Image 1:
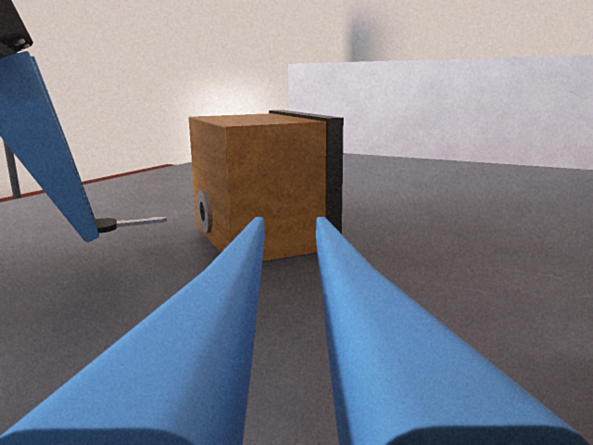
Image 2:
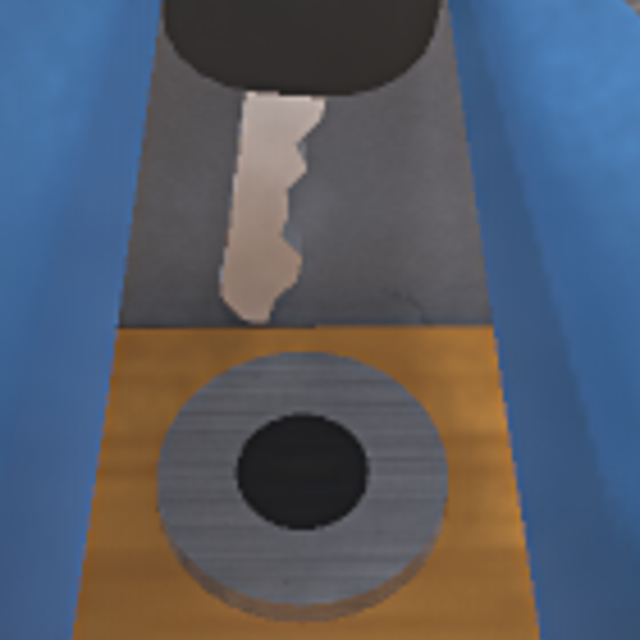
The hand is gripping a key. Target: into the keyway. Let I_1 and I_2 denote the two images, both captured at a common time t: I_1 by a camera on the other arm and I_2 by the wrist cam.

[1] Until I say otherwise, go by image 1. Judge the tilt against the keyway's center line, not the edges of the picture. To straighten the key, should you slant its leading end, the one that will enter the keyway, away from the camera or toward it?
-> away
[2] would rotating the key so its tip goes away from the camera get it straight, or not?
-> yes
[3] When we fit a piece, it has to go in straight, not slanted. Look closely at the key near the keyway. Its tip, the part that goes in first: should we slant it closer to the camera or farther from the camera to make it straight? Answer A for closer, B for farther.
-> B
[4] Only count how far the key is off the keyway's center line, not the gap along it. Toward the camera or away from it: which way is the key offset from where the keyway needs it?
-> Toward
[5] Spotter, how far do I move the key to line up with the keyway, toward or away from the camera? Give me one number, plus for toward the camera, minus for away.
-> -4 mm
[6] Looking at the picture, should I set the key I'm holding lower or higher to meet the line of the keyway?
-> higher
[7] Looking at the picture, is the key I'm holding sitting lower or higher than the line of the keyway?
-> lower
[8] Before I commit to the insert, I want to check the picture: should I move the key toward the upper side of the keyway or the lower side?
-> Move it toward the upper side in the picture.
